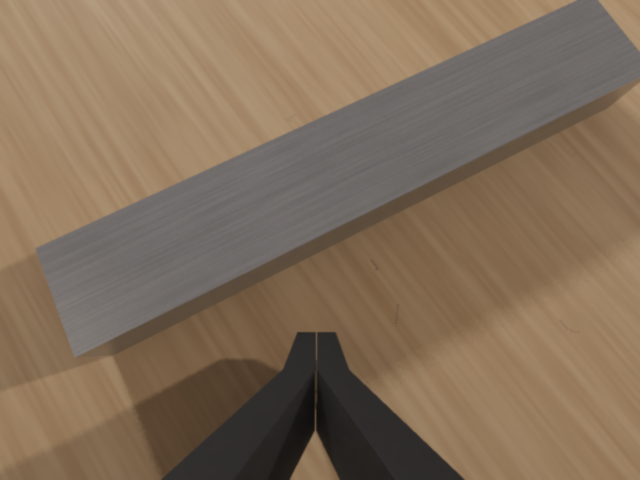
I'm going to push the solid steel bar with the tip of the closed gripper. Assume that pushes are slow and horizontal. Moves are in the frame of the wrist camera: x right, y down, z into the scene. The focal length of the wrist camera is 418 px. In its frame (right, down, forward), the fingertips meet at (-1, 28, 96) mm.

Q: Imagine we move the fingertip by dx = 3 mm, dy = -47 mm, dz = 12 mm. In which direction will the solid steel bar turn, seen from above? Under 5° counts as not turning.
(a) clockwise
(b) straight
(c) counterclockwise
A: a

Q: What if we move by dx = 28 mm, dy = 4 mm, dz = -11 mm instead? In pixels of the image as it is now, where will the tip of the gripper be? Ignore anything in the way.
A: (455, 394)
